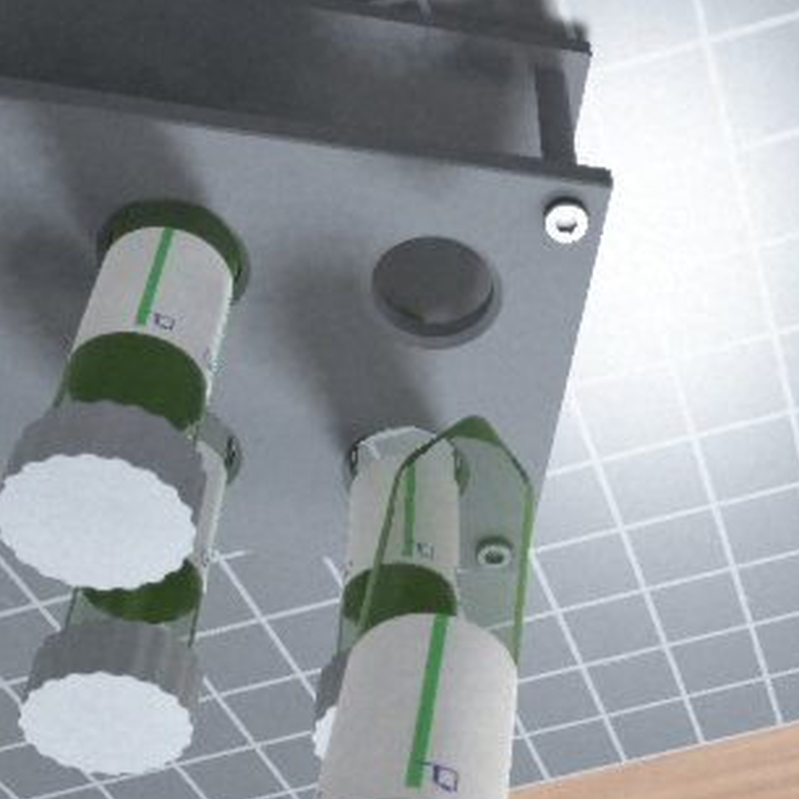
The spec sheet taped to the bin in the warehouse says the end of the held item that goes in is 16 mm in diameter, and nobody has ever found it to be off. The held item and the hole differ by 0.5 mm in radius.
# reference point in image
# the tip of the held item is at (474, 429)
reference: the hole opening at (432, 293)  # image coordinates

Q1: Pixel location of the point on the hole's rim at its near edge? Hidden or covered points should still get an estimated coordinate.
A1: (432, 241)
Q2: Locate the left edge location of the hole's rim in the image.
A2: (370, 292)
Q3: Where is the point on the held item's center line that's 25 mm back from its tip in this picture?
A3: (453, 554)
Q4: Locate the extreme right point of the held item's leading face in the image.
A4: (491, 430)
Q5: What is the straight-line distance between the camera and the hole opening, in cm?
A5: 18.6 cm
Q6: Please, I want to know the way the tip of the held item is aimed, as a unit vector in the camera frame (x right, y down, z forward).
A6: [-0.02, -0.54, 0.84]
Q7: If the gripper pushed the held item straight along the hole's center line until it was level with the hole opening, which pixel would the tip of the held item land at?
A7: (473, 295)
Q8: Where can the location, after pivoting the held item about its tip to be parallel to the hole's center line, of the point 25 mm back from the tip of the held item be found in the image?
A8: (476, 579)
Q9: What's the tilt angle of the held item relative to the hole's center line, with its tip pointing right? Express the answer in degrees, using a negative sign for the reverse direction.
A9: +6
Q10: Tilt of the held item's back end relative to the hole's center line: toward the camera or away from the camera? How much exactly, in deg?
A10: Toward, 8°
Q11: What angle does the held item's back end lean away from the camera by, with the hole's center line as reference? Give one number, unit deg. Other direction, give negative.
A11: -8
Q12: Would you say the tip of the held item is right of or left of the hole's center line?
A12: Right
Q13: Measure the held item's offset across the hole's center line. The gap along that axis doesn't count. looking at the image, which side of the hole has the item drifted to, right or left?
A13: right
